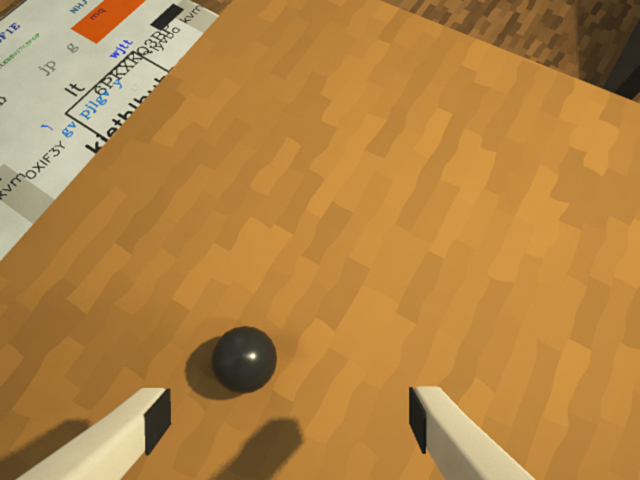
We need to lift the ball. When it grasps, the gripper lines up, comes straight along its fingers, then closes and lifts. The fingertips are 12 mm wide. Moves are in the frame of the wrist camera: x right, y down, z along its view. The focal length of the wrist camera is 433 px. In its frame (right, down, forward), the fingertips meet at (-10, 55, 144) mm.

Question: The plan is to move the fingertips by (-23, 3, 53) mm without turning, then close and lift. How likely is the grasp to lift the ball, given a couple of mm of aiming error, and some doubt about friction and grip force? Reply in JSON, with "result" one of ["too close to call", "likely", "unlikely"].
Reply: {"result": "likely"}

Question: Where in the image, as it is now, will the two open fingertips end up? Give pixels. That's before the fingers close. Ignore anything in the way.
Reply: (160, 367) and (334, 366)

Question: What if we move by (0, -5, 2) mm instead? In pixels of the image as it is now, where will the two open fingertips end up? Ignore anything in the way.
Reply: (173, 388) and (407, 386)

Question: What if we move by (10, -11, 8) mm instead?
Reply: (208, 364) and (433, 363)
